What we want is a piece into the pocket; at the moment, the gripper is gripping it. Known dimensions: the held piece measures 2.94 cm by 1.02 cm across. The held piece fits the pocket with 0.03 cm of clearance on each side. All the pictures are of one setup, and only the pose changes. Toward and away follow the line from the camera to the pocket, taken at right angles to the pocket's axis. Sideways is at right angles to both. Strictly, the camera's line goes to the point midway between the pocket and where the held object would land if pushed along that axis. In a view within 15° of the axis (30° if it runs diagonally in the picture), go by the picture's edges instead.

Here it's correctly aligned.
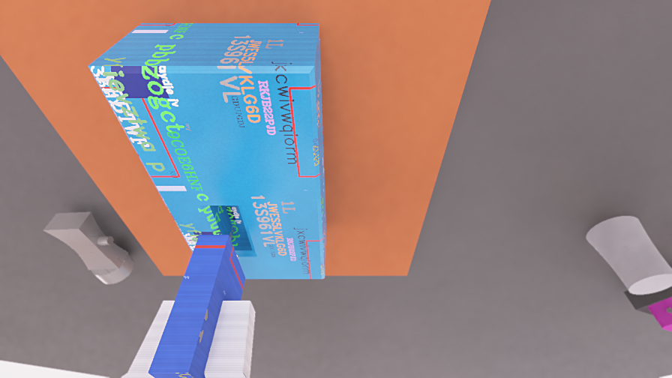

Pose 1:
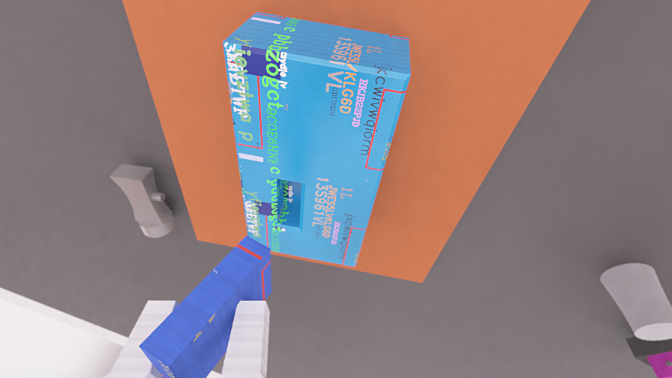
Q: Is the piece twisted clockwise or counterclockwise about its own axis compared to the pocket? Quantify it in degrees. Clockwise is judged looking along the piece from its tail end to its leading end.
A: 0°

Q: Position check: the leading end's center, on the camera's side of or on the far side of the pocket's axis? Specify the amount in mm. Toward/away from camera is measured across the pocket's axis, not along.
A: 0 mm

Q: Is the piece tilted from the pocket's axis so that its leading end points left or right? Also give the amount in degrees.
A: Right, 19°

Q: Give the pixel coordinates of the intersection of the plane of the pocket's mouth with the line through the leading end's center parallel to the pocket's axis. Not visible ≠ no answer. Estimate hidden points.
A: (281, 206)

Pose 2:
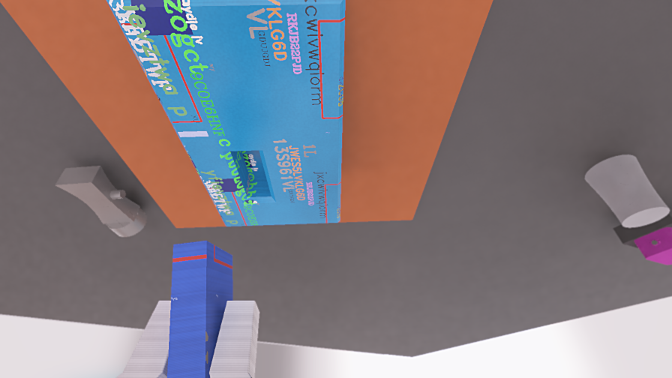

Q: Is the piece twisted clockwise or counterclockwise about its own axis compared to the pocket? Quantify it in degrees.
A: 0°

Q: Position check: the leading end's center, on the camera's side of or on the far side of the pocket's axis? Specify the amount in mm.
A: Far side, 6 mm

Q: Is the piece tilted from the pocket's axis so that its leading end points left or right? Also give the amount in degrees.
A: Left, 10°

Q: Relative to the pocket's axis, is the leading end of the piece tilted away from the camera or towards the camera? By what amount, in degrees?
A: Towards, 14°

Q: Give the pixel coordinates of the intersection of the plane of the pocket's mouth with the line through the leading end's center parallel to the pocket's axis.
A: (221, 183)
